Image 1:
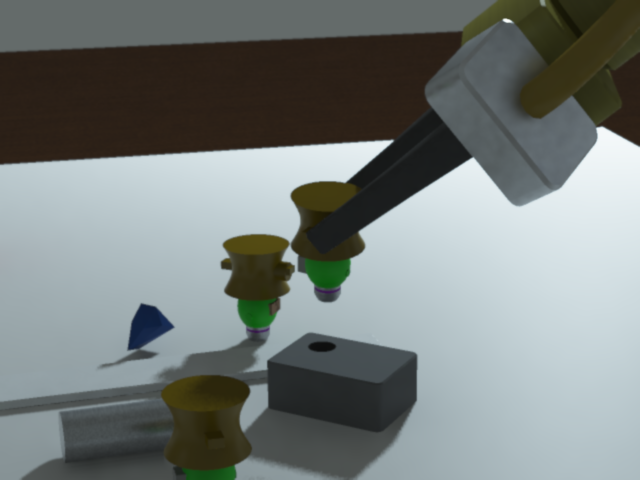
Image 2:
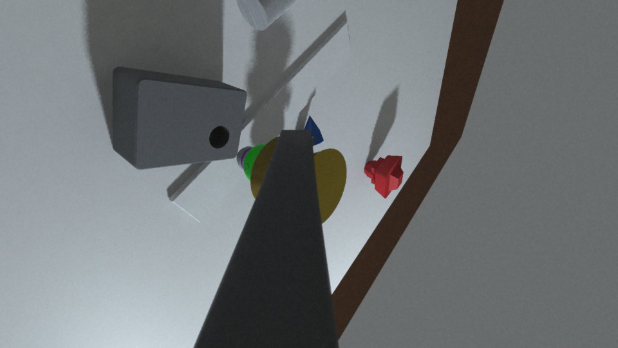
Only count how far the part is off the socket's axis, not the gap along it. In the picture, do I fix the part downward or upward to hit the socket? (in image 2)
Fix it upward in the picture.

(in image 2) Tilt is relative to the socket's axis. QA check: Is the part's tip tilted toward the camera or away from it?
The tip is tilted 7° away from the camera.

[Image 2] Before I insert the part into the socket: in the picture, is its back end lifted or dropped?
Lifted
